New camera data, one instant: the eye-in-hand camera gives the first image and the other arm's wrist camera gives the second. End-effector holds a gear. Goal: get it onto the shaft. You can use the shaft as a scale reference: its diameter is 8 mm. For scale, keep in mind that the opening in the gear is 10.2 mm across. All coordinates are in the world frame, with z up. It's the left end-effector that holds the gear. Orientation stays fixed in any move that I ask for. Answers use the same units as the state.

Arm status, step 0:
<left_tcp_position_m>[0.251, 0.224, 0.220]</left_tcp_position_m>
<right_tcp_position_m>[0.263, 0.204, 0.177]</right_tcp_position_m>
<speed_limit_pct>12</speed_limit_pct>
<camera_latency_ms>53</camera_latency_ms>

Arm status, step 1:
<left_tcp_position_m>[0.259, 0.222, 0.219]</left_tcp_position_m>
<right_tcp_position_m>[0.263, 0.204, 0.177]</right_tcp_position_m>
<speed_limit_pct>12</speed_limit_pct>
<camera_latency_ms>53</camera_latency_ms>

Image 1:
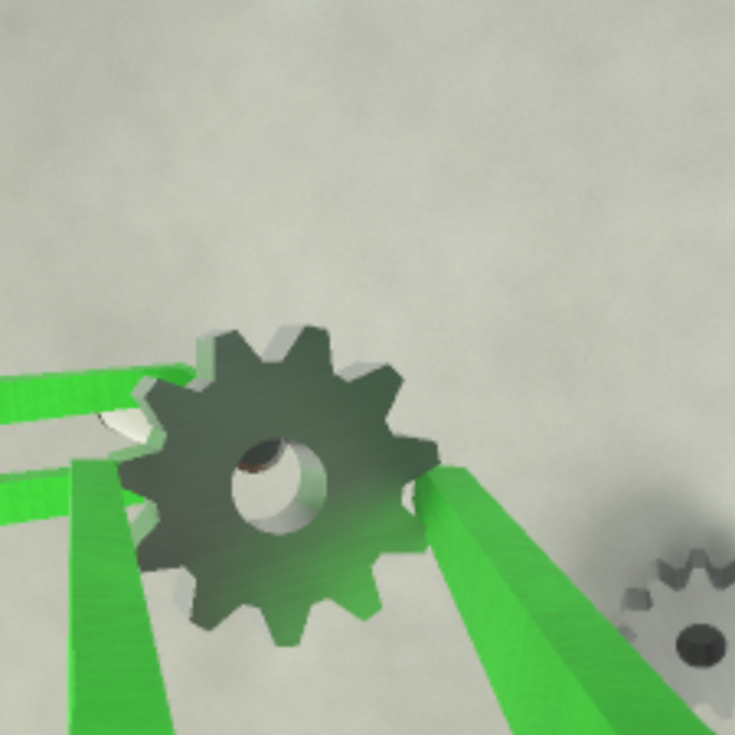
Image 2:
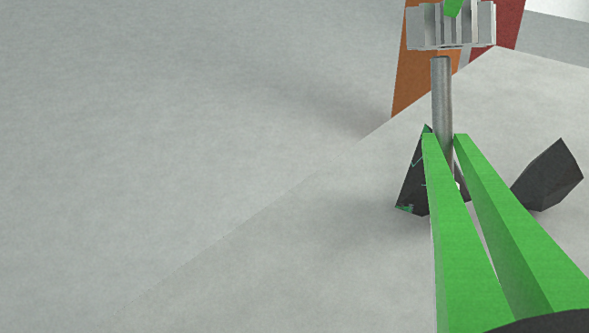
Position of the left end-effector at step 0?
[0.251, 0.224, 0.220]
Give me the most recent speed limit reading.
12%
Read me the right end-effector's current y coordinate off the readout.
0.204
